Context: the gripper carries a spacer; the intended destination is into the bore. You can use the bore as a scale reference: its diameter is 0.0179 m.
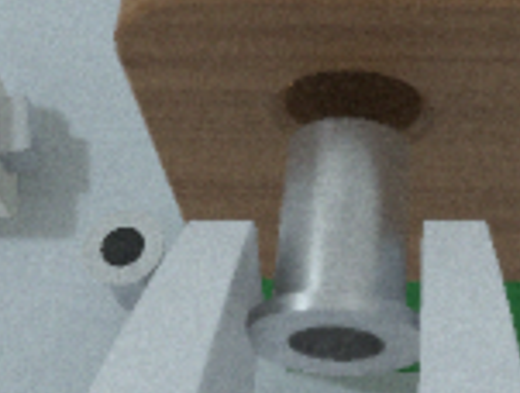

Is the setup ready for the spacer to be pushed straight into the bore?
Yes. It's lined up and straight, so slide it straight in.

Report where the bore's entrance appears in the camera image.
(353, 115)

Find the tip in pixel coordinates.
(350, 150)

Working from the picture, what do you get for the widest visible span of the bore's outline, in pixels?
139 px

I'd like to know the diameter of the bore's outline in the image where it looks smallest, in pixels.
72 px

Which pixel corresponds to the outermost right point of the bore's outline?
(422, 119)

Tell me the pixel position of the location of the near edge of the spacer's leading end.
(352, 118)

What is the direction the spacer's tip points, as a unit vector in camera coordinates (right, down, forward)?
[0.02, -0.83, 0.55]

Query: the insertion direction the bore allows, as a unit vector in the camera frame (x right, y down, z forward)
[0.01, -0.83, 0.55]

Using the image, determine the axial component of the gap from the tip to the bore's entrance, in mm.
5.6 mm

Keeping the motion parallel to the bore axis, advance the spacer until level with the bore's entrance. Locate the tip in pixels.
(352, 112)
